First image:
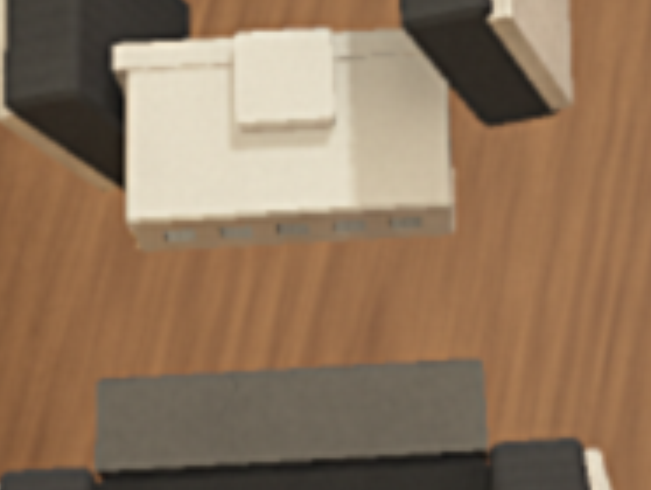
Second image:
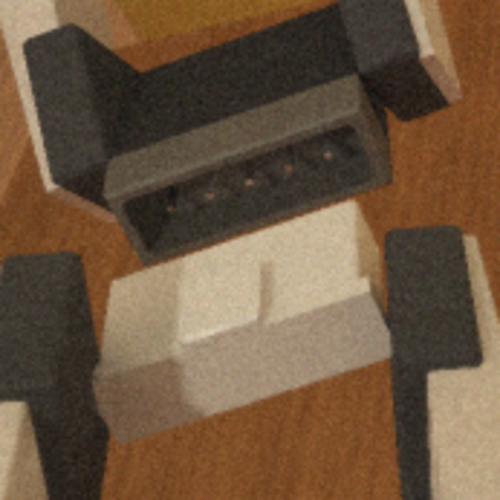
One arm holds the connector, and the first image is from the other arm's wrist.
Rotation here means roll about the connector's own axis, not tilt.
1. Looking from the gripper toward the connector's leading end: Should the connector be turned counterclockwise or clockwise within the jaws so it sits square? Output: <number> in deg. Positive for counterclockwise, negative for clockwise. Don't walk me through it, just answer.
-17.9
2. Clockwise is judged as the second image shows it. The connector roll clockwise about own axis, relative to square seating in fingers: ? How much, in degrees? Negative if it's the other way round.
-17.9
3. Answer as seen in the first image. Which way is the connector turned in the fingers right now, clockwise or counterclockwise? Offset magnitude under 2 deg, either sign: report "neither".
clockwise
